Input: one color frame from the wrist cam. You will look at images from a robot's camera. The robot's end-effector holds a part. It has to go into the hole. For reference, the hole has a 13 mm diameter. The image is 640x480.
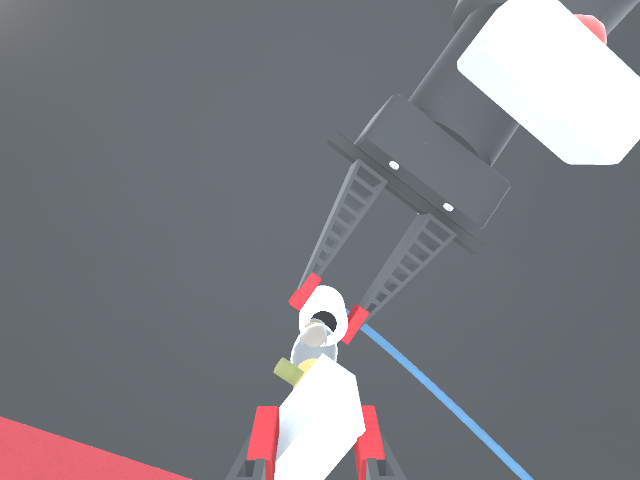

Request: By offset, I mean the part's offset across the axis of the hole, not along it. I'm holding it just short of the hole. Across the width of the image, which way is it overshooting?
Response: To the left.
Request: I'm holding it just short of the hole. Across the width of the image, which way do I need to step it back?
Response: To the right.
